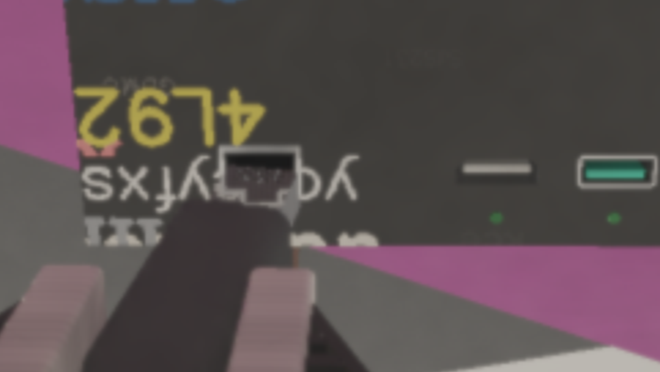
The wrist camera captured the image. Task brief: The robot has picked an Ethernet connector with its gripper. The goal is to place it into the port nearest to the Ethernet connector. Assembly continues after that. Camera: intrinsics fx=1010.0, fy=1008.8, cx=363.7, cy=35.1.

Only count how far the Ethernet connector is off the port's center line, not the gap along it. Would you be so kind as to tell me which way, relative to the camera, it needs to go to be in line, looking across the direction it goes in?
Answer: Away from the camera
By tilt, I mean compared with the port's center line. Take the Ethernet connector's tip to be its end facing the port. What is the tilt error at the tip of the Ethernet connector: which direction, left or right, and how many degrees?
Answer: Right, 7°
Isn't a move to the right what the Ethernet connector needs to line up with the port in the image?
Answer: No
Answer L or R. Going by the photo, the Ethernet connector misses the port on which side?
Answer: R
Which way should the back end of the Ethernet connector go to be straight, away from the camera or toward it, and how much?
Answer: Toward the camera, 9 degrees.
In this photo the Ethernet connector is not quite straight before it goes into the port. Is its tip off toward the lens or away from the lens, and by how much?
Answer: Toward the lens, 9°
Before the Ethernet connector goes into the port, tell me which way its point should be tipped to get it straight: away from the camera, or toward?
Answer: Away
